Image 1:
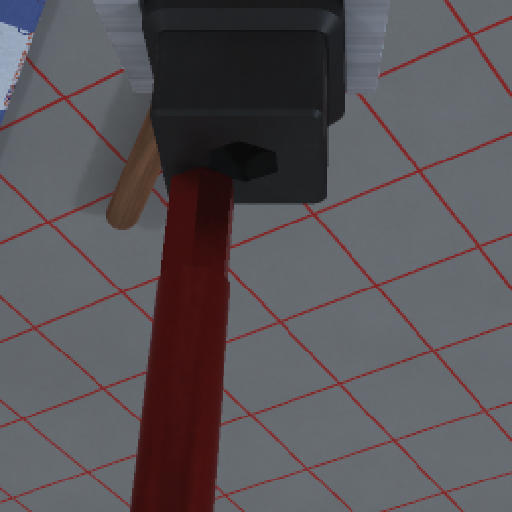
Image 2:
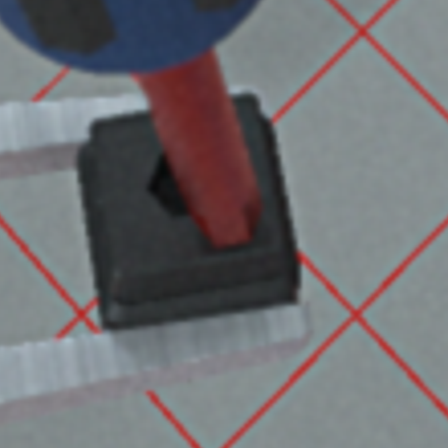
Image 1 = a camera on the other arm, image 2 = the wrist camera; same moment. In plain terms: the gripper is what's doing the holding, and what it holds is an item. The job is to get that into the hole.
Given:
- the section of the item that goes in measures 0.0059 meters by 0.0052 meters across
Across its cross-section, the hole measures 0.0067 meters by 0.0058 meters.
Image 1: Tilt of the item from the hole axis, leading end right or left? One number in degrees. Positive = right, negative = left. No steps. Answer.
1
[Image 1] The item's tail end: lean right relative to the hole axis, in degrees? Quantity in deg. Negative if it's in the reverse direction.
-1
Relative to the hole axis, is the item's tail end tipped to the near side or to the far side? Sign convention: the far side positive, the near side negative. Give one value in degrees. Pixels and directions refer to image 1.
-5
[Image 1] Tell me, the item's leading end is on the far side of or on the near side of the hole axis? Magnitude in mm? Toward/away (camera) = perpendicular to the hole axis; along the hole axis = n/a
Far side, 3 mm
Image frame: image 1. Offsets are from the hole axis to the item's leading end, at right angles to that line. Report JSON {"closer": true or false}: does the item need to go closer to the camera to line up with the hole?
{"closer": true}
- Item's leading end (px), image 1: [203, 184]
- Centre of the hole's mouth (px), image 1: [242, 161]
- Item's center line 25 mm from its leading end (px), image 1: [176, 461]
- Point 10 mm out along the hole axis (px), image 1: [235, 269]
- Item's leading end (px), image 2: [228, 214]
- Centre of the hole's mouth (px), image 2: [185, 182]
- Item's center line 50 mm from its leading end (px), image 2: [159, 13]
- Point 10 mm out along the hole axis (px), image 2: [184, 144]
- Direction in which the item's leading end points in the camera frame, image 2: [0.10, 0.48, 0.87]
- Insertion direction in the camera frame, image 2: [0.01, 0.50, 0.87]
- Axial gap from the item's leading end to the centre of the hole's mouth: 0 mm
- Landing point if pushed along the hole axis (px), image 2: [228, 216]
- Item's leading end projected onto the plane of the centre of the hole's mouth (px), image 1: [204, 180]
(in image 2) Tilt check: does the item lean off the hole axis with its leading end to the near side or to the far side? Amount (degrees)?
Far side, 1 deg
